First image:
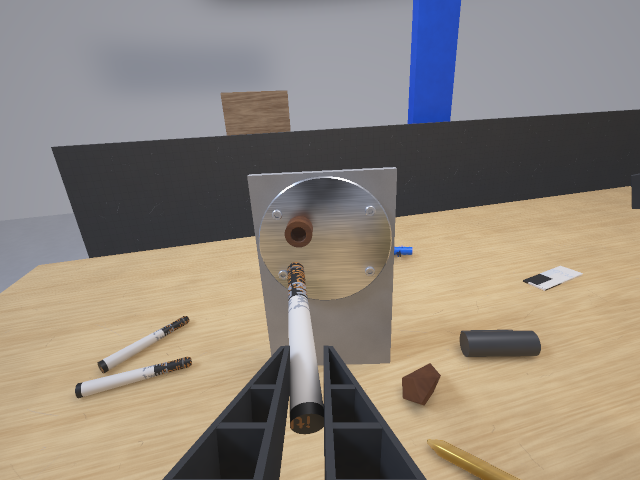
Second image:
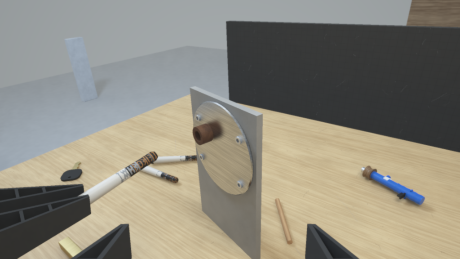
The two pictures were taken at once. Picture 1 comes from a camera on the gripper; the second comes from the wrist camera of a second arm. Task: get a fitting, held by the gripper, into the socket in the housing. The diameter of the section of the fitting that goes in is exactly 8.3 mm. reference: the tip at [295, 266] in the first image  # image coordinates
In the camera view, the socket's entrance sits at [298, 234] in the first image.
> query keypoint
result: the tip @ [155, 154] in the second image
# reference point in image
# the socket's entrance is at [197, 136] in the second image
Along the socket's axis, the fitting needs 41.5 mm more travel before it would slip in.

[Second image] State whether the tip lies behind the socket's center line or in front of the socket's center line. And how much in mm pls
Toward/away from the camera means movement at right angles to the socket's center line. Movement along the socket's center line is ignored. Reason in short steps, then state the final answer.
The second image: tip at [155, 154], socket at [197, 136]
The first image: tip at [295, 266], socket at [298, 234]
Let g be the gap along the axis, d the offset away from the second image's camera, and s the offset downward in the second image
s ≈ 2.5 mm
In the second image it looks 37.0 mm out along the axis: 0.9 g + 0.44 d = 37.0
In the first image it looks 2.2 mm across the axis (right is positive): -0.68 d + 0.73 s = 2.2
Solving: g = 41.4 mm, d = -0.6 mm
Answer: 0.6 mm in front
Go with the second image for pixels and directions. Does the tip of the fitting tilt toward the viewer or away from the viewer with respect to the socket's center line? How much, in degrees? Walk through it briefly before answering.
If it were straight, the fitting would be seen about 73° from end-on
It's seen about 72° from end-on
Its rear end leans 73 - 72 = 1° toward the viewer, so its tip points away from the viewer
Answer: 1° away
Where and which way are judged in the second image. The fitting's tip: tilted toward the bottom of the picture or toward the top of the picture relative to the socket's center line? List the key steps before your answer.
Tip at [155, 154]
50 mm back along its center line: [98, 191]
If it were straight, that would be at [91, 178]
The difference has a component of 14.7 px toward the bottom of the picture
At about 1.38 px/mm, that's 14.7 / 1.38 = 10.7 mm
Its rear end leans asin(10.7 / 50) = 12° that way, so its tip points toward the top of the picture
Answer: up
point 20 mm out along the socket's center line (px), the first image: [295, 247]
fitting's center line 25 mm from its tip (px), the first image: [298, 300]
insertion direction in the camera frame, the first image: [0.02, -0.36, 0.93]
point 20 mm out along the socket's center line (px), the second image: [177, 143]
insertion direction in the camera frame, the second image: [0.79, -0.29, 0.54]
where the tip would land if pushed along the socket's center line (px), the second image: [198, 138]
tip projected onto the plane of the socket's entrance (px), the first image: [301, 237]
